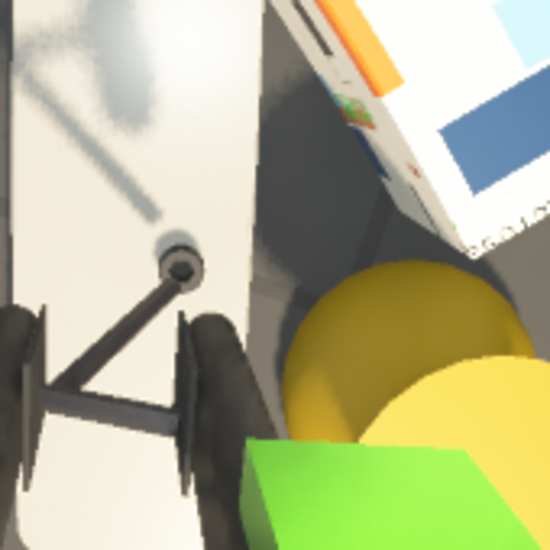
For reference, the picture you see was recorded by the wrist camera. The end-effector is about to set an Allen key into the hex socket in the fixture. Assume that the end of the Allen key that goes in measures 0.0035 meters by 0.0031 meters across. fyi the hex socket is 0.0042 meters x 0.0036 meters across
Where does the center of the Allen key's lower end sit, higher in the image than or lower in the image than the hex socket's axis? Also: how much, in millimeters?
lower, 1 mm

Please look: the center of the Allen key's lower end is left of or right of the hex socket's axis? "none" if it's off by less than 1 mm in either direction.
left

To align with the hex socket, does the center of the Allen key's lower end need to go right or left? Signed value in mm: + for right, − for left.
+2

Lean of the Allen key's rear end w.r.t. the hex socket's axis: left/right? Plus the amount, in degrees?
left, 18°

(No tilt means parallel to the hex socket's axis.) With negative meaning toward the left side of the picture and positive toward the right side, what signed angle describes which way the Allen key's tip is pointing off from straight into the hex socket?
+18°

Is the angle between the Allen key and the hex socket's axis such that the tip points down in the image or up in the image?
up

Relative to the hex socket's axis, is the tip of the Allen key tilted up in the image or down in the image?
up

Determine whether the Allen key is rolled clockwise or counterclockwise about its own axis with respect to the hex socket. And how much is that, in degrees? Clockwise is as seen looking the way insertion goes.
Hard to tell from this view: somewhere between 21° clockwise and 17° counterclockwise. A closer look or another angle would help.

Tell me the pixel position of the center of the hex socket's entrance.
(181, 271)

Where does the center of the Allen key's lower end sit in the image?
(172, 287)

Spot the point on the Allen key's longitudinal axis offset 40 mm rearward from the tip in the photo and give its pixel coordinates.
(71, 381)

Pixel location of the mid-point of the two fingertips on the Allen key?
(110, 361)

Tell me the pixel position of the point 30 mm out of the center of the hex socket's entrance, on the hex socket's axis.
(182, 316)

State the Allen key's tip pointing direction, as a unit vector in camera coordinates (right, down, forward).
[0.36, -0.45, 0.82]

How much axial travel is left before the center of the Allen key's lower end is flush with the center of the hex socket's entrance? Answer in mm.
Can't tell exactly from nearly end-on: roughly 1 to 18 mm. A look from the side would settle it.

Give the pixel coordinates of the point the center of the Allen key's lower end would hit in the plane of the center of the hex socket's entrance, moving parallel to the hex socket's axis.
(172, 275)

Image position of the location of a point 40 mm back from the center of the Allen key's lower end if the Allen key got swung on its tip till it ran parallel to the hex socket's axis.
(171, 360)
